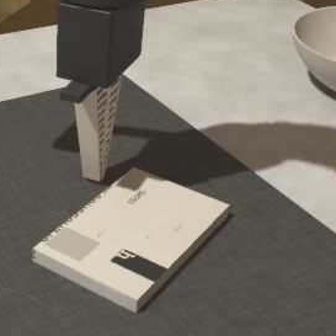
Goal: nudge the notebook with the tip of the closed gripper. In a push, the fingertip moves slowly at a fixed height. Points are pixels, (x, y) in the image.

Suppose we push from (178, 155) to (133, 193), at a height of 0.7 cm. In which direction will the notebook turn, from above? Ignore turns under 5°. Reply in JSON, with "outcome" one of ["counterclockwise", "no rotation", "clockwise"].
{"outcome": "counterclockwise"}
